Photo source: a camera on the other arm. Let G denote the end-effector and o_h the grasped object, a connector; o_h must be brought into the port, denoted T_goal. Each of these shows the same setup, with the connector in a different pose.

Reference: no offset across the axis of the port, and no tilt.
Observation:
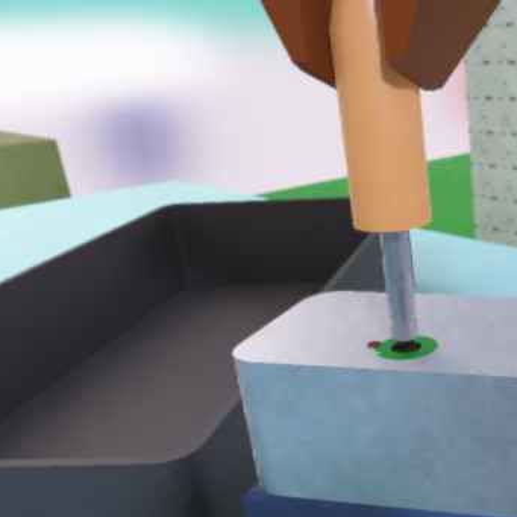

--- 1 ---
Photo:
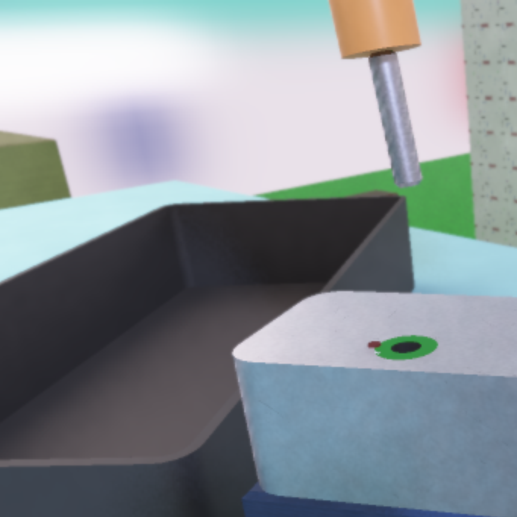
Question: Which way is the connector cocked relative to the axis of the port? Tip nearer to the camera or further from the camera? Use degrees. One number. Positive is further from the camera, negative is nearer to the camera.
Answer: -6
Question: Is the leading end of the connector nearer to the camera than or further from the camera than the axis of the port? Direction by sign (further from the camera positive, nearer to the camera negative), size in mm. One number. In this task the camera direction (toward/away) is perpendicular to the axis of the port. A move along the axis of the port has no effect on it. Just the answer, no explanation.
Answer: 2.0
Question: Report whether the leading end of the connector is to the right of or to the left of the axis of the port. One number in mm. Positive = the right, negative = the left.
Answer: 2.9
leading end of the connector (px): (409, 185)
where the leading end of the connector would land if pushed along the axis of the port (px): (424, 340)

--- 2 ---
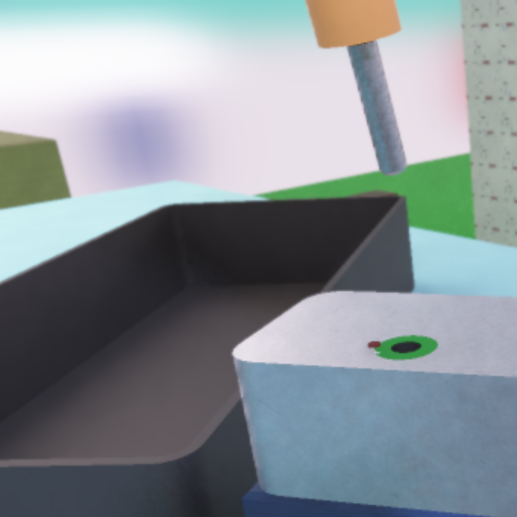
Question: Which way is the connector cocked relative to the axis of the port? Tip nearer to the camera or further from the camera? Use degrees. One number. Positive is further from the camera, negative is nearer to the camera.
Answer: 7
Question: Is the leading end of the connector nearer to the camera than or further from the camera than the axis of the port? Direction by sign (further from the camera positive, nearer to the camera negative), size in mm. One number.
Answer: 1.7
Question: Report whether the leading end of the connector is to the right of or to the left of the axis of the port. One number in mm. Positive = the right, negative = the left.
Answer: 1.0
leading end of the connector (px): (394, 171)
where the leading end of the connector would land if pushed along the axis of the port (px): (412, 342)
